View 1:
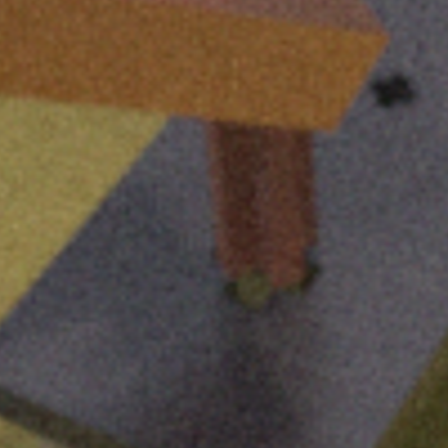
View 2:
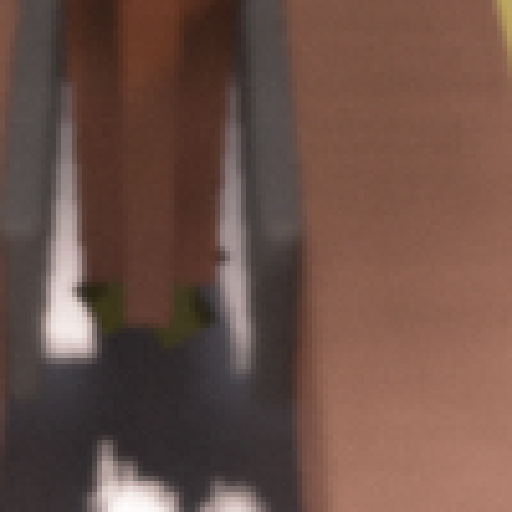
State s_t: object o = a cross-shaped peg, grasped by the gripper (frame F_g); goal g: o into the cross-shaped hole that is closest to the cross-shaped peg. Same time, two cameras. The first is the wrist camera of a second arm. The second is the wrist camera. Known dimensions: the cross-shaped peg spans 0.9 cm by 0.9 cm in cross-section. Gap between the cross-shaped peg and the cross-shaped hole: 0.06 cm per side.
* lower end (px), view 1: x=268, y=250
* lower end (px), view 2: x=148, y=262
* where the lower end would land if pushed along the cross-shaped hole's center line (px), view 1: x=268, y=260
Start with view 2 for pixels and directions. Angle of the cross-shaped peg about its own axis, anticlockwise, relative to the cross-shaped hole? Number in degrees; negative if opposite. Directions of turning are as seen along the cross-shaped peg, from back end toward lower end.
-34
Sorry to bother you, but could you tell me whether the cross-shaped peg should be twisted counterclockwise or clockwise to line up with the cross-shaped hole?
Counterclockwise
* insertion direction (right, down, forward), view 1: [-0.02, 0.74, 0.67]
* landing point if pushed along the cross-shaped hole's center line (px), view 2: x=148, y=269
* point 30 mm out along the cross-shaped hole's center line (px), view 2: x=152, y=76
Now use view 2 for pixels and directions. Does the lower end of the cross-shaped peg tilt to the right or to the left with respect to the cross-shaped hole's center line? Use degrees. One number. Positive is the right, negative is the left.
0
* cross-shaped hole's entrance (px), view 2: x=150, y=273
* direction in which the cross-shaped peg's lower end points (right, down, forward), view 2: [0.07, 0.45, 0.89]
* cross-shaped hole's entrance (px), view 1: x=266, y=262
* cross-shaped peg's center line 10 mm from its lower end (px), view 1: x=262, y=177
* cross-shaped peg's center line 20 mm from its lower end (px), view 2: x=149, y=136
